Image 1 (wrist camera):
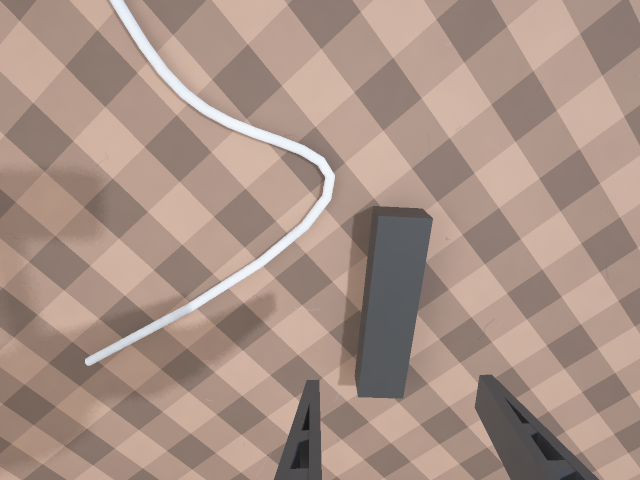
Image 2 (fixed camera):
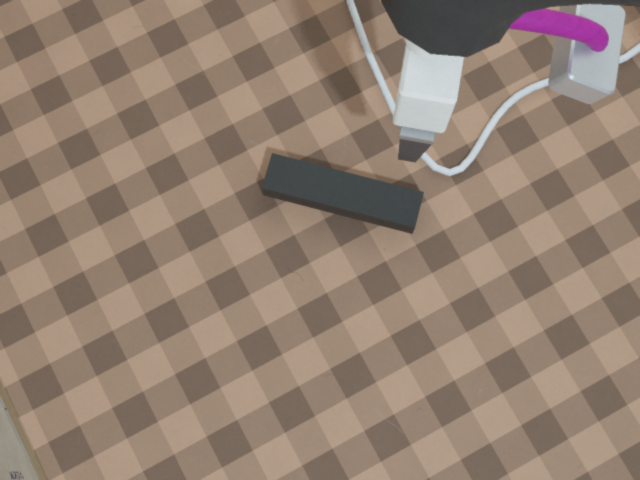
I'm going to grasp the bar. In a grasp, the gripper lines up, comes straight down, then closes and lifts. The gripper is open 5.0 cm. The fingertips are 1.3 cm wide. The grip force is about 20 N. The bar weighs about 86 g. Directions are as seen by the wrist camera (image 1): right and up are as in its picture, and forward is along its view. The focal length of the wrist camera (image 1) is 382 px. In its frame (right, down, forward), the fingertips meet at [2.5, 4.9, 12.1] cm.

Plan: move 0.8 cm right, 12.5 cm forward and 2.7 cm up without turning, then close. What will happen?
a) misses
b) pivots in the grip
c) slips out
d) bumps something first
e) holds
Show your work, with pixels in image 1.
Open fingertips: [333, 274] and [410, 272]
Their height above the table: 1.3 cm
Way in: a finger hits the bar at [412, 287].
Answer: d

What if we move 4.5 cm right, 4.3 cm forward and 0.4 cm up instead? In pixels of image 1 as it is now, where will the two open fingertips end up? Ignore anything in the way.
[424, 344] and [539, 341]

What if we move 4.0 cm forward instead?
[319, 357] and [438, 354]
